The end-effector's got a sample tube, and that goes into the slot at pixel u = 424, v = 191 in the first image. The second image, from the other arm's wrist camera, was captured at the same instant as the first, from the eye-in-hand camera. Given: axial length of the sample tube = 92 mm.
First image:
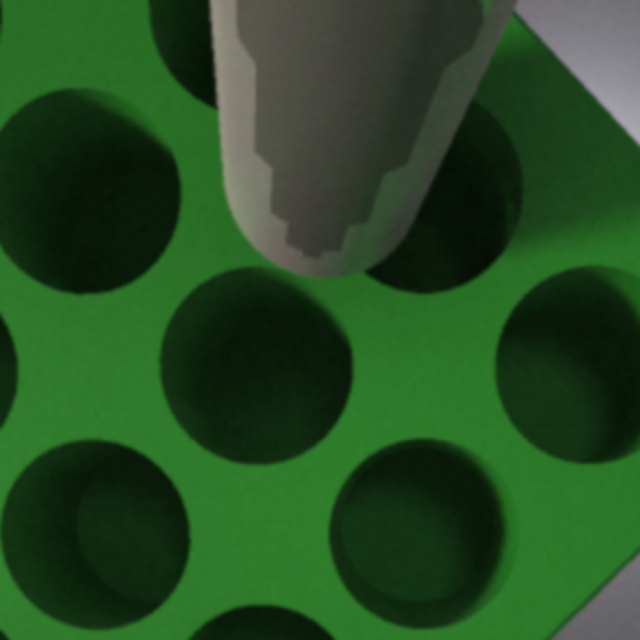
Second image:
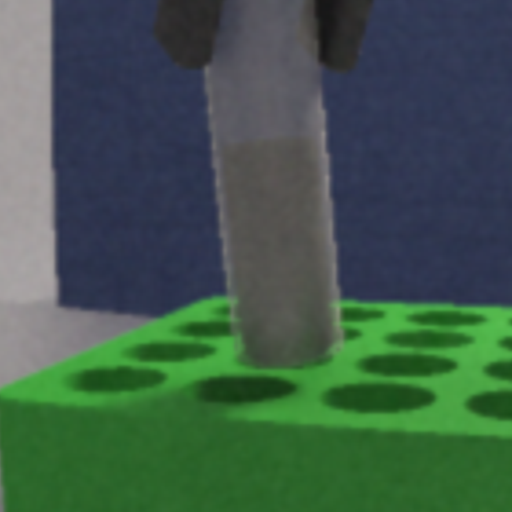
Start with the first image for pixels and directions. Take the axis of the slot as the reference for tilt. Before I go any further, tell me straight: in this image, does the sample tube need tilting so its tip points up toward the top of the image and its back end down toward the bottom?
Yes
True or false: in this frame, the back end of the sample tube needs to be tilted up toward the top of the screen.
False
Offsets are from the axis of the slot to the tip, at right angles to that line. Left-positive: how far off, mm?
14 mm
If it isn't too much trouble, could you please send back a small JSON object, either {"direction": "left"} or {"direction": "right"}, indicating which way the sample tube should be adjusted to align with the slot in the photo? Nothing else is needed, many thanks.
{"direction": "right"}
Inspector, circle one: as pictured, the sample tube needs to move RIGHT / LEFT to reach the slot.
Right
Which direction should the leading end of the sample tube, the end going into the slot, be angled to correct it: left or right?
right
